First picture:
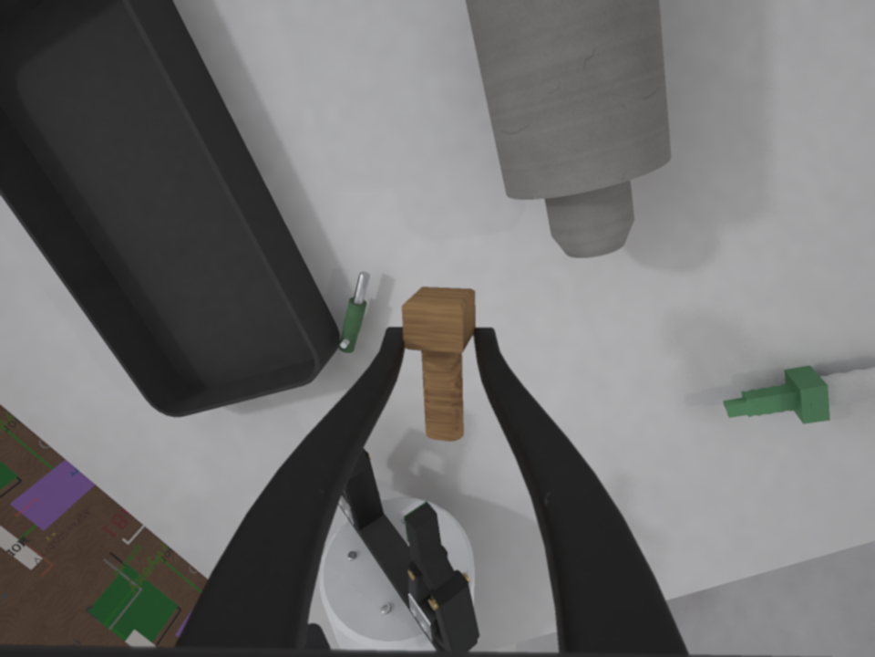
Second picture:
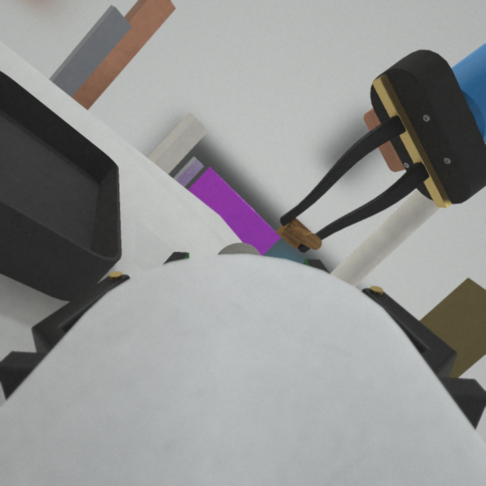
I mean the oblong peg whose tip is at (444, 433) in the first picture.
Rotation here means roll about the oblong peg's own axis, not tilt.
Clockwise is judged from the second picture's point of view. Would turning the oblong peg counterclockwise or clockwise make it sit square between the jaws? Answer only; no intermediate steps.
Clockwise
